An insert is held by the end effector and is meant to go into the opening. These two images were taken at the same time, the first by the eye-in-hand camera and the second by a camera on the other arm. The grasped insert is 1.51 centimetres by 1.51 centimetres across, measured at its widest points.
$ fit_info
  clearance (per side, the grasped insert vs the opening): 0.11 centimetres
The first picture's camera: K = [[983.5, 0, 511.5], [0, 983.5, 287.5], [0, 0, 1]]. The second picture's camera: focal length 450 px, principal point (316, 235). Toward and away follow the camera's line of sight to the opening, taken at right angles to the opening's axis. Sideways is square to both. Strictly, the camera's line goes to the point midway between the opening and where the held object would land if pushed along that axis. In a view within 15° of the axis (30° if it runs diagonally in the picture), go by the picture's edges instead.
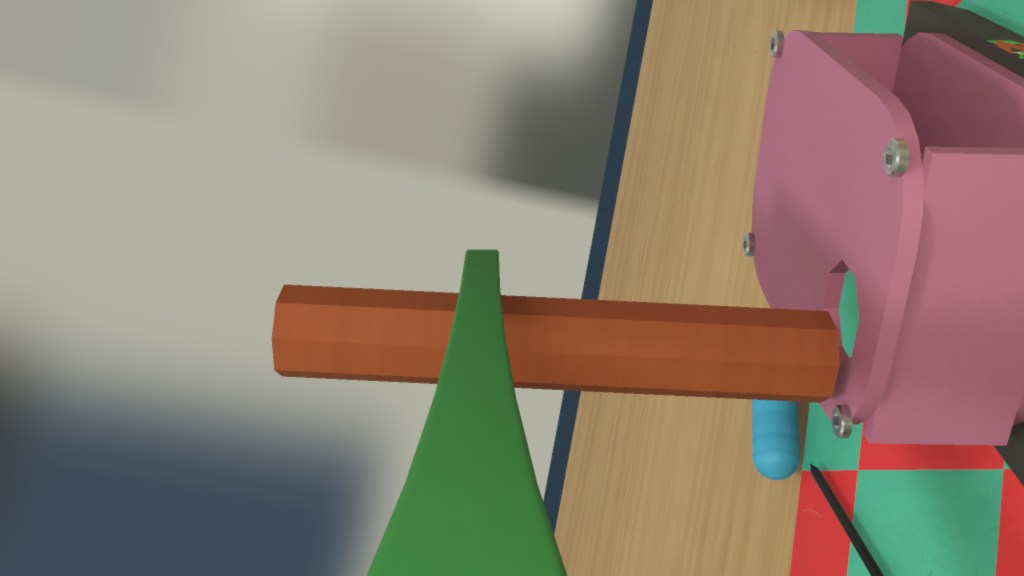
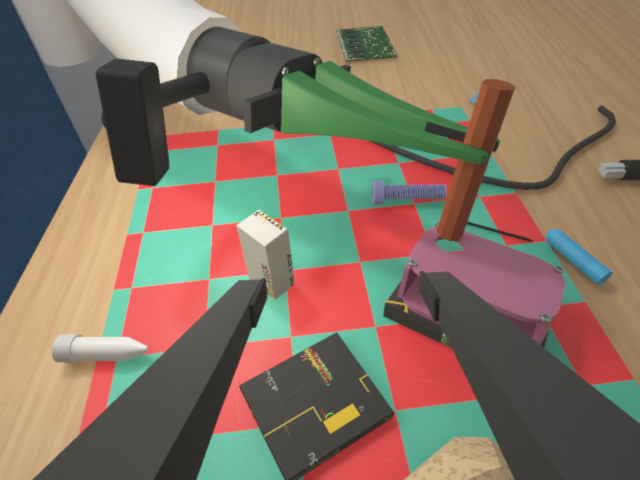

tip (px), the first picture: (824, 357)
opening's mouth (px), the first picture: (839, 313)
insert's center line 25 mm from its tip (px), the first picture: (681, 350)
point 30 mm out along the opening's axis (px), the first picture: (668, 310)
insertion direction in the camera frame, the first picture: [1.00, 0.02, 0.01]
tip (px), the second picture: (449, 233)
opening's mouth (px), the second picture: (450, 244)
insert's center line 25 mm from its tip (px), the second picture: (460, 200)
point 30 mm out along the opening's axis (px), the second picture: (463, 203)
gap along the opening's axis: 2.6 mm
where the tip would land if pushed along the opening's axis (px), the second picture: (448, 236)
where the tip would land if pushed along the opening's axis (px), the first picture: (838, 357)
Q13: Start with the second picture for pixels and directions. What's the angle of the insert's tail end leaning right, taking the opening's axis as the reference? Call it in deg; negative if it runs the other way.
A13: 1
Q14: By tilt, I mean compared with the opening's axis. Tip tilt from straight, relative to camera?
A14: 2° away from the camera.
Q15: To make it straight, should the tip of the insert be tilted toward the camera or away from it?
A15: The tip should be tilted 2° toward the camera.
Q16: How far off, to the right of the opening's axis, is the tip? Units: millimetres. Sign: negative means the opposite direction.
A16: -2.3
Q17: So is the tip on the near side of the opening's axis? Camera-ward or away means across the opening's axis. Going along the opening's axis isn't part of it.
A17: no
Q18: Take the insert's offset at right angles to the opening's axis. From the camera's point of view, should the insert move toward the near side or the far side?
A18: Toward the near side.
